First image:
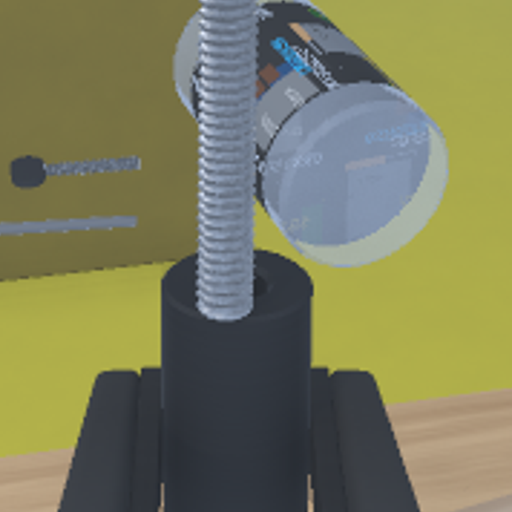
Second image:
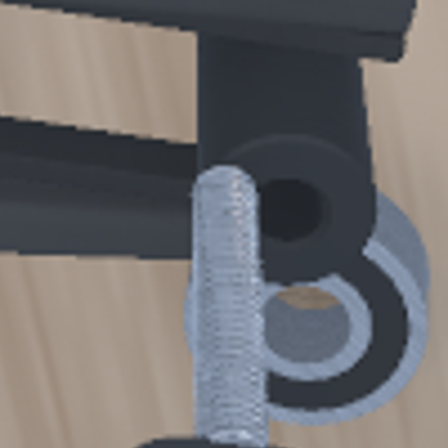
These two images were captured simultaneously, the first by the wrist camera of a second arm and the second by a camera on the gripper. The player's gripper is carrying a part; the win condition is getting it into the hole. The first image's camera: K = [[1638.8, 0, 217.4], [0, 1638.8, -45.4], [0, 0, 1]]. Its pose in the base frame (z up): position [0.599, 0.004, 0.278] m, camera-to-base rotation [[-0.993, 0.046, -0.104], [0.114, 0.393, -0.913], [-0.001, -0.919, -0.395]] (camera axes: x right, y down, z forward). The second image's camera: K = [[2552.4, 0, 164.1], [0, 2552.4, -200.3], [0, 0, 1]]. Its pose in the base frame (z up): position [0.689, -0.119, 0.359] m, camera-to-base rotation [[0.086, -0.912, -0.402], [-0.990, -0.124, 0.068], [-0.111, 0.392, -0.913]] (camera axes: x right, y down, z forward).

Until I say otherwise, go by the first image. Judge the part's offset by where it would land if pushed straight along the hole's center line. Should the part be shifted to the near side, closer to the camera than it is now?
No
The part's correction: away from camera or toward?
Away from the camera.
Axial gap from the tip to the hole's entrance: 0 mm
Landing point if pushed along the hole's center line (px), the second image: x=224, y=190
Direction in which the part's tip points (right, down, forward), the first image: [-0.01, 0.96, 0.29]
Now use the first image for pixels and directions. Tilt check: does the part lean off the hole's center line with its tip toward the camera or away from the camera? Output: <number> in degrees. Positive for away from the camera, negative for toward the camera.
-1
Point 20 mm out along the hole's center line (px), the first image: x=238, y=73
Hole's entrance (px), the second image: x=287, y=214
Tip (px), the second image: x=224, y=191
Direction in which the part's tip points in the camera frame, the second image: [0.00, -0.43, 0.90]
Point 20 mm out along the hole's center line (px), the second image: x=297, y=377
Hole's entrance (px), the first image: x=236, y=280
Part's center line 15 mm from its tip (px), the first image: x=227, y=148
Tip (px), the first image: x=225, y=307
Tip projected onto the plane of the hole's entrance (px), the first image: x=225, y=309
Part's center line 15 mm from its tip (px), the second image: x=228, y=312
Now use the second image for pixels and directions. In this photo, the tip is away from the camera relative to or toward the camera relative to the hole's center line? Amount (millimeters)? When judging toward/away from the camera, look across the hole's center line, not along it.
2 mm toward
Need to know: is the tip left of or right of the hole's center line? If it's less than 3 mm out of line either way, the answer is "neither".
Left
